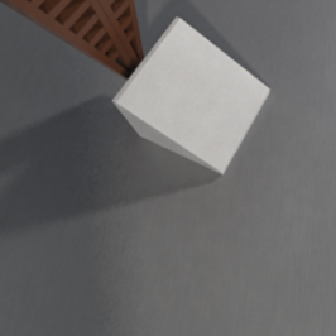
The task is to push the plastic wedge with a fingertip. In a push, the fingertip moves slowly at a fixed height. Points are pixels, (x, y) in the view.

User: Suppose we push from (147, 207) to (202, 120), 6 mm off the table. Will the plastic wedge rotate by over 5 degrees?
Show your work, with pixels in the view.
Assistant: In the view, it goes mostly up.
The center of mass is at (190, 96). Projected to the push's height, it's at (192, 102).
The push's line passes right of the center of mass.
Pushing up, right of the center of mass, turns it counterclockwise.
Answer: Yes
